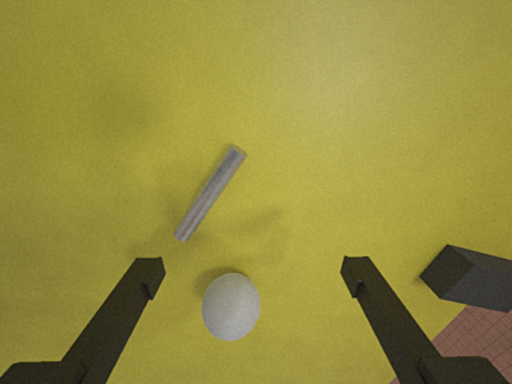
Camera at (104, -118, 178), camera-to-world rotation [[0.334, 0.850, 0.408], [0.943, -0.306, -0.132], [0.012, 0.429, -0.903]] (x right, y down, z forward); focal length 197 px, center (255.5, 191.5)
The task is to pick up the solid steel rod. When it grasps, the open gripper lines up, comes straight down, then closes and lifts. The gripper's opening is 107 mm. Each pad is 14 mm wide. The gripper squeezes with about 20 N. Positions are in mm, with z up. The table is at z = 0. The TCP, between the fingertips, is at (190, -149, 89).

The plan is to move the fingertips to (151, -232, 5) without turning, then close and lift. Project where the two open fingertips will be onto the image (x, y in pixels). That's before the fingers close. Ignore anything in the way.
(101, 192) and (213, 192)

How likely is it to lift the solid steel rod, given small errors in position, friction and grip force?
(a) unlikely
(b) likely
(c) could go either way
a
